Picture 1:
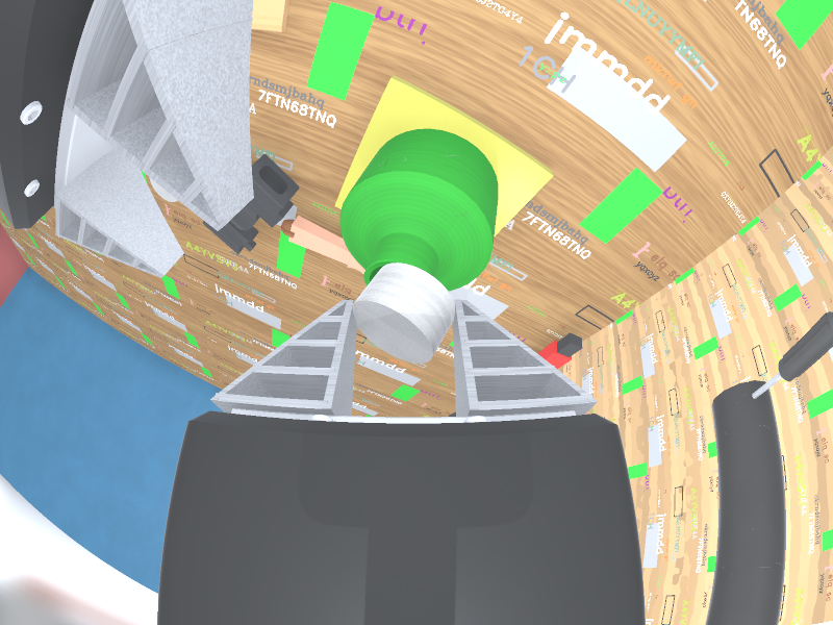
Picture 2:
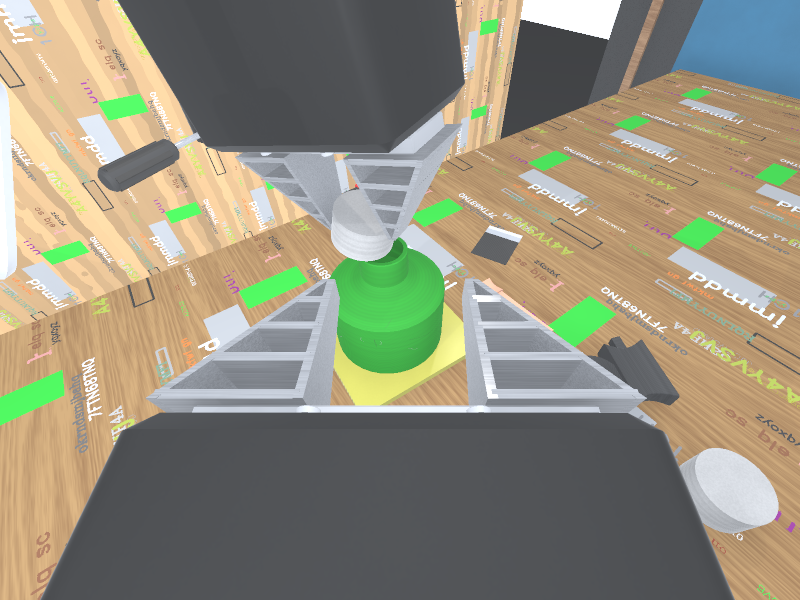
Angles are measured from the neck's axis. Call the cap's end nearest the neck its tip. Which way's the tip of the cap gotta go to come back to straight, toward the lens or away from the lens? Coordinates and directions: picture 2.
Toward
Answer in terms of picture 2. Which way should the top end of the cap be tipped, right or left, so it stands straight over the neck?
It should be tipped left.
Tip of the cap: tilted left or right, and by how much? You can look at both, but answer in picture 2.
Left by 13°
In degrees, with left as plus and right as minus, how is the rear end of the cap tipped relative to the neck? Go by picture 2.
-13°
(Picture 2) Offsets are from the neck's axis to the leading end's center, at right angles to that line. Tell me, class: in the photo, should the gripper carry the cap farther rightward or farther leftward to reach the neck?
It should carry it farther rightward.
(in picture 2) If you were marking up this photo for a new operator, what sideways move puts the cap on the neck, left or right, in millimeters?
Right, 9.4 mm
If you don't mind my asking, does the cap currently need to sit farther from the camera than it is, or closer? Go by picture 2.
closer
